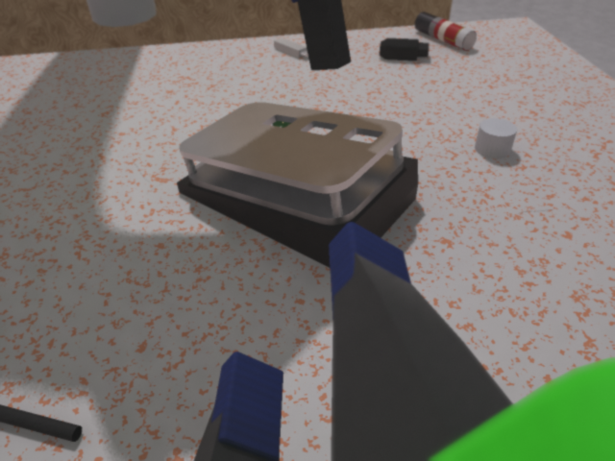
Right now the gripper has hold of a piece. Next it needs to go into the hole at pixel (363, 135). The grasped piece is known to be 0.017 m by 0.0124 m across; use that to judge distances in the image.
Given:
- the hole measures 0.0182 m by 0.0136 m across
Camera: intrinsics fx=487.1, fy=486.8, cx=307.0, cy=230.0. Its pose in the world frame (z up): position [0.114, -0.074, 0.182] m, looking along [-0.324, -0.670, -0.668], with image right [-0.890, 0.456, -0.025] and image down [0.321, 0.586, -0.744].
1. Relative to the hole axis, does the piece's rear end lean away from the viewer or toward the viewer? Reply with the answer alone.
Away

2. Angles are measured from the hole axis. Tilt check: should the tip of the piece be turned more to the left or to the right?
left

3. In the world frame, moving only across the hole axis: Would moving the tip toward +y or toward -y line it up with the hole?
+y

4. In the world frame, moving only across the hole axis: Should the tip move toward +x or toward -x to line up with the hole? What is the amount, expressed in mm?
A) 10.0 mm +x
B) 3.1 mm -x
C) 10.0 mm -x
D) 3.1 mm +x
C

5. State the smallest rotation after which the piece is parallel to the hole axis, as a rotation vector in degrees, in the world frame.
[-8, 1, 1]

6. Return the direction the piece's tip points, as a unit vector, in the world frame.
[-0.06, 0.28, -0.96]
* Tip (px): [331, 66]
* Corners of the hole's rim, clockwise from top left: [341, 138], [355, 127], [384, 132], [371, 143]
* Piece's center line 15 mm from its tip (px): [325, 34]
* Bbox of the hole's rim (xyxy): [341, 127, 384, 143]
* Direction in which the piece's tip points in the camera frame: [0.21, 0.86, 0.47]
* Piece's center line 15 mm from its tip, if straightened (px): [327, 35]
